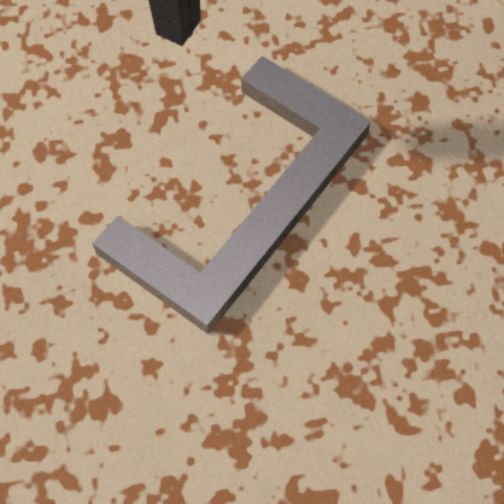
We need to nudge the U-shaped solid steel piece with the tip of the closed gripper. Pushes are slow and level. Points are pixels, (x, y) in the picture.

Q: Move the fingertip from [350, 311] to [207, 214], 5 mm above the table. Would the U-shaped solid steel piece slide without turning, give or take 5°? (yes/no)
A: no
